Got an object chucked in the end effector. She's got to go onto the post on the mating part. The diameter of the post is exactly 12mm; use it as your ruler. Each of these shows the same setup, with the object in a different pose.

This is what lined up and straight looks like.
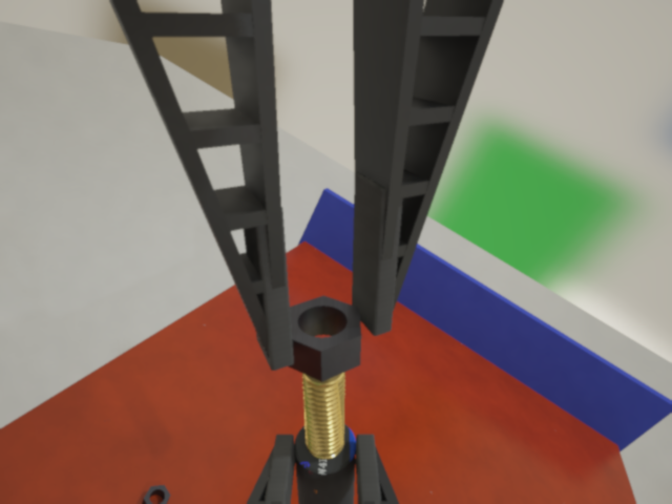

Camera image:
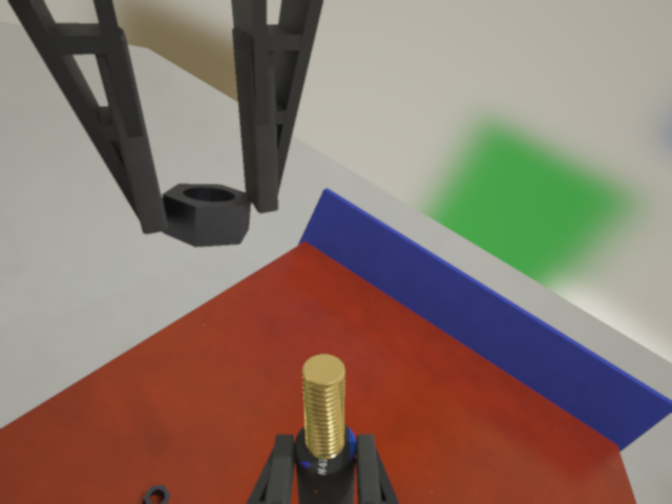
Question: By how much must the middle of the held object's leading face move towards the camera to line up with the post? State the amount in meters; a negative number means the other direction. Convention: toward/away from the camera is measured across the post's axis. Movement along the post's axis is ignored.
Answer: 0.019
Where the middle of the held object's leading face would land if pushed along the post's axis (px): (226, 336)

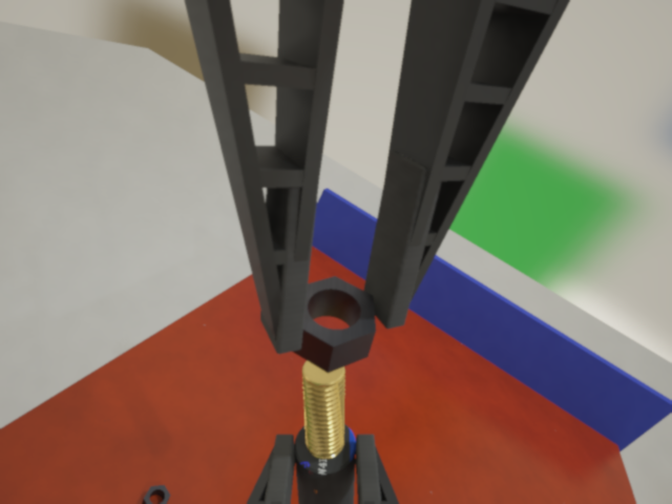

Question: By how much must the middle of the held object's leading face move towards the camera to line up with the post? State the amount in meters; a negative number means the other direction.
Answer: -0.003
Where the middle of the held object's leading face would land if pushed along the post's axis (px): (329, 376)

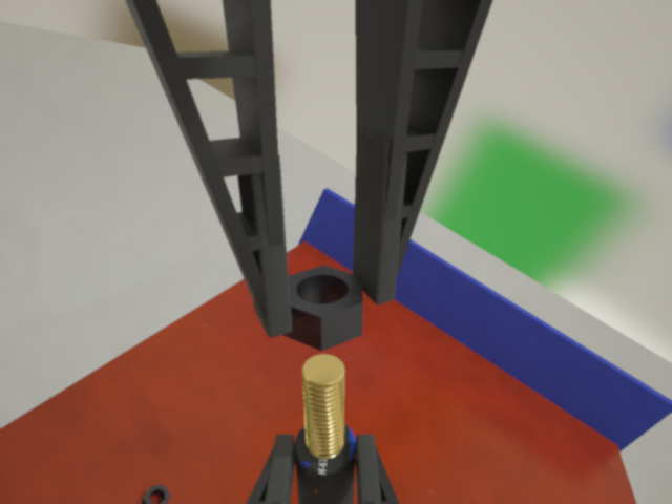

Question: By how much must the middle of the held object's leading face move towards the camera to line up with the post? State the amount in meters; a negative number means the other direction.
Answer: 0.000
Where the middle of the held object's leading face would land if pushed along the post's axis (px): (324, 368)

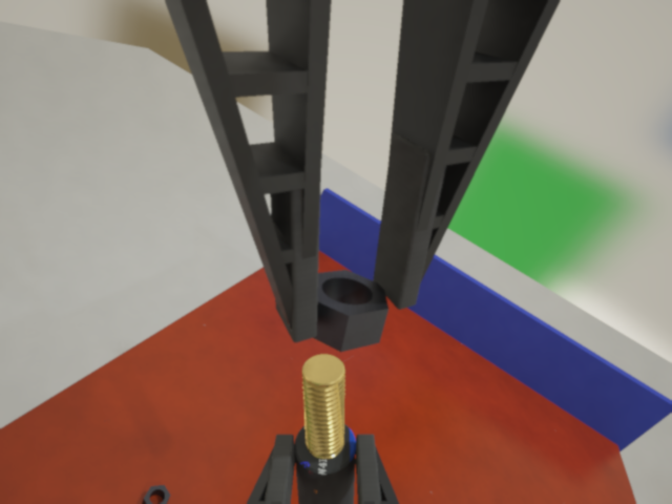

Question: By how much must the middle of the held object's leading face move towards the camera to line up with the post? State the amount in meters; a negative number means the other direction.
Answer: -0.001
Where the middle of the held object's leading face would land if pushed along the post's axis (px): (339, 371)

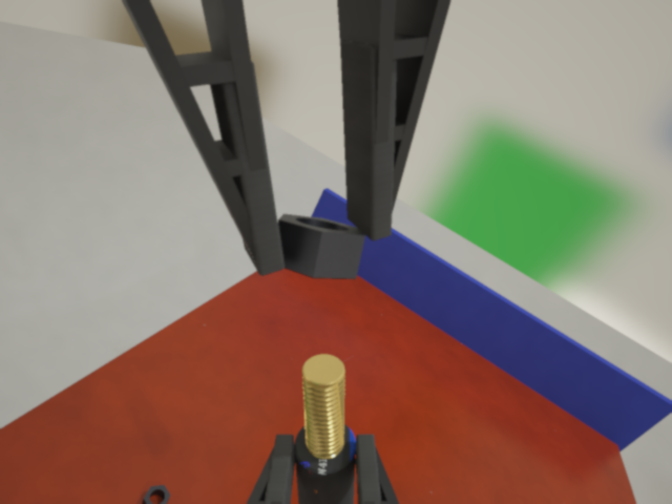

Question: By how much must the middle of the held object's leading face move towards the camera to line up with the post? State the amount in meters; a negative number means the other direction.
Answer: 0.000
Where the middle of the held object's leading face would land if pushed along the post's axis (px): (317, 367)
